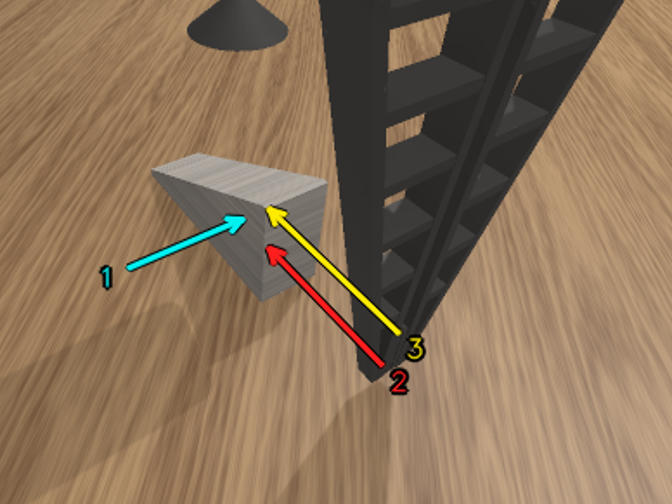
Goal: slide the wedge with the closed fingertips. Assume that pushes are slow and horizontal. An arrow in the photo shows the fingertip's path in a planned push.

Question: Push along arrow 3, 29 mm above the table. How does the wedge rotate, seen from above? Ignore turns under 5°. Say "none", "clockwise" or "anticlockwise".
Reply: none
